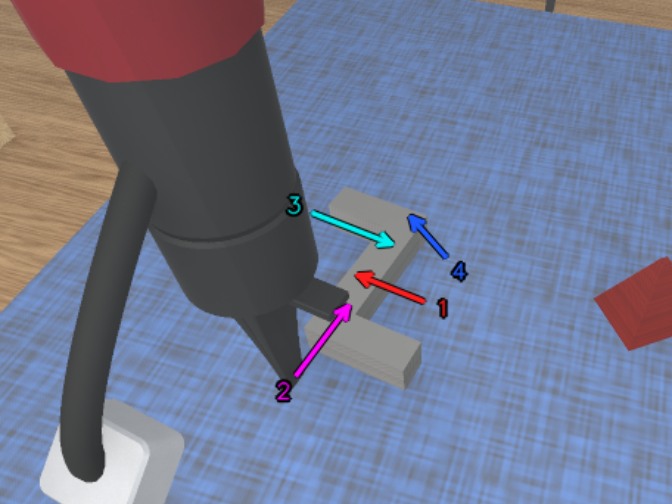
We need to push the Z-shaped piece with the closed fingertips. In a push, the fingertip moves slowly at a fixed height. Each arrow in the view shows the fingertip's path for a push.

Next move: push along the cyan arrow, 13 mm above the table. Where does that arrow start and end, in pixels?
From (313, 213) to (391, 243)

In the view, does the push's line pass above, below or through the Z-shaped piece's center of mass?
Above it

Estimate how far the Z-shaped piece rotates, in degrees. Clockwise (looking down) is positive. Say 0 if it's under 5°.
22
